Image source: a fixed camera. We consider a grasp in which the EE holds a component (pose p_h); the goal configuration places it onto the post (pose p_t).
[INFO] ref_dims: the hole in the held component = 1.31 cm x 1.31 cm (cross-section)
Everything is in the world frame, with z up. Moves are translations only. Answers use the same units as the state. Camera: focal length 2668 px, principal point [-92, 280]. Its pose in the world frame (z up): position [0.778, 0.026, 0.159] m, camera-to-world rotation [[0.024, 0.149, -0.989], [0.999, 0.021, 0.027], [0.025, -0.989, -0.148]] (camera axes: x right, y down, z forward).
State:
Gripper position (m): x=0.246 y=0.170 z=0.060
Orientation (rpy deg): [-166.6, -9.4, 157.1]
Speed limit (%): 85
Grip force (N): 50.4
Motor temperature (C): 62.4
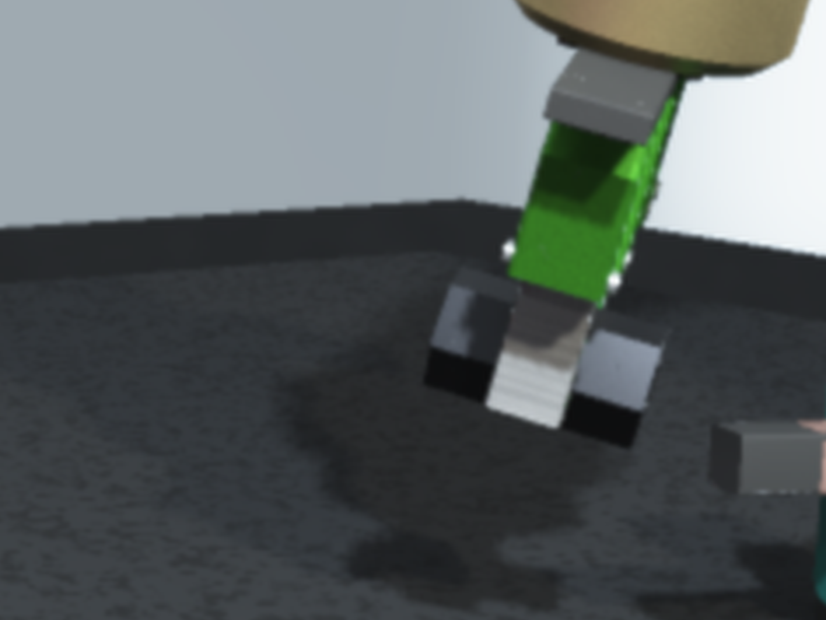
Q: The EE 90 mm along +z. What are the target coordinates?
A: x=0.246 y=0.170 z=0.150
